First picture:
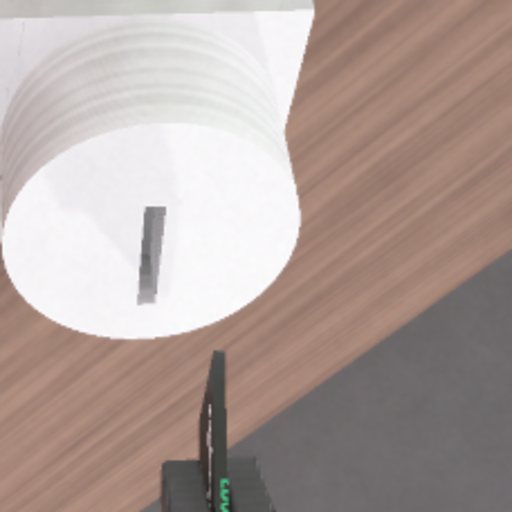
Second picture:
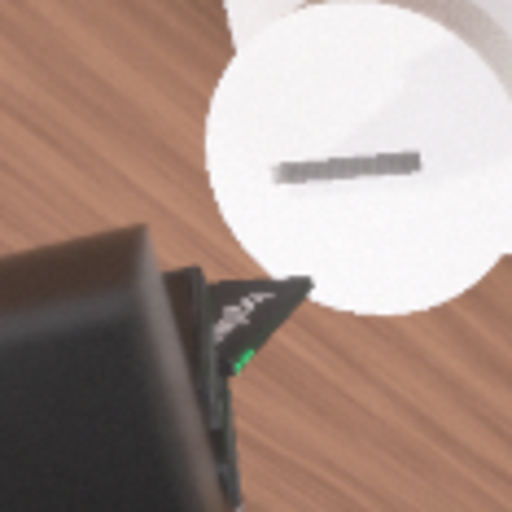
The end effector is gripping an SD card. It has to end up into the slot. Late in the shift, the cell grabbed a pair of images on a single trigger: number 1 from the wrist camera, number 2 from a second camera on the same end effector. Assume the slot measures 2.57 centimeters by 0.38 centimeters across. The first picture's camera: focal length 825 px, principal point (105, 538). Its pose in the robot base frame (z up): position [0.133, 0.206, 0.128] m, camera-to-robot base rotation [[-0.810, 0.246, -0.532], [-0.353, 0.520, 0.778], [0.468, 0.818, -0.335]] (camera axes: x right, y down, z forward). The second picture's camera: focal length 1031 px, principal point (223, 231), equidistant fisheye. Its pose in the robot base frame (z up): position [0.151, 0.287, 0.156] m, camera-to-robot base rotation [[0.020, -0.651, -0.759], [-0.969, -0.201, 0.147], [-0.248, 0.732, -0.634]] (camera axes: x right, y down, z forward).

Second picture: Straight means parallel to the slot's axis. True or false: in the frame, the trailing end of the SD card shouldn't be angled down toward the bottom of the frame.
False

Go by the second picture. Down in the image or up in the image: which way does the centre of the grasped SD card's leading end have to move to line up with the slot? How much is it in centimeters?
up, 1.34 cm

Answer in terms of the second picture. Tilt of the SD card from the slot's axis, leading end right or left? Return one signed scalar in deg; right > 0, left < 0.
1

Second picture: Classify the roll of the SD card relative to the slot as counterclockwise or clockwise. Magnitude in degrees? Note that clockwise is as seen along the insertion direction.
counterclockwise, 1 deg

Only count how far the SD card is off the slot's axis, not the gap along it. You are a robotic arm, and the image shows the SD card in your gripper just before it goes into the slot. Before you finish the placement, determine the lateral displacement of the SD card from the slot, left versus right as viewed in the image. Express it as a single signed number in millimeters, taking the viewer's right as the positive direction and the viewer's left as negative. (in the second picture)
-10.1 mm

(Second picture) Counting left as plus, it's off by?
10.1 mm

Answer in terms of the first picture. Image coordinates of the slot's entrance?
(150, 259)

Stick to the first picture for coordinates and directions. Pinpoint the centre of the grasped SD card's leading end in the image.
(210, 388)

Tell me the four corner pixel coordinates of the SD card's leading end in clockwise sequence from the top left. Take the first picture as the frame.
(213, 349), (225, 350), (208, 422), (198, 421)

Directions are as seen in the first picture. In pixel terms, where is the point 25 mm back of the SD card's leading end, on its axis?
(212, 507)

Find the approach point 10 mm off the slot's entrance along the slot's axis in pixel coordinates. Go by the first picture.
(155, 303)

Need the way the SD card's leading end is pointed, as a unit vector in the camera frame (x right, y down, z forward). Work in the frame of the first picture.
[0.04, -0.92, 0.40]

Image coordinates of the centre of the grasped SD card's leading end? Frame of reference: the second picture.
(240, 285)

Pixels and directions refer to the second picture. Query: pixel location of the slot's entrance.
(344, 168)

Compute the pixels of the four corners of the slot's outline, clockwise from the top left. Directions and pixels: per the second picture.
(268, 164), (419, 150), (423, 172), (272, 185)

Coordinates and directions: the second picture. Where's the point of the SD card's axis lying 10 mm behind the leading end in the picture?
(214, 309)

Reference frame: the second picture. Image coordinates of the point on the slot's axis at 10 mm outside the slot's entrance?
(326, 190)

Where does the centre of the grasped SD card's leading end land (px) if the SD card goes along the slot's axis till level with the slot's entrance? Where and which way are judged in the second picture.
(282, 234)

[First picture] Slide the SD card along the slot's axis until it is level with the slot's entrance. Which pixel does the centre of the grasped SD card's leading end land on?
(199, 302)
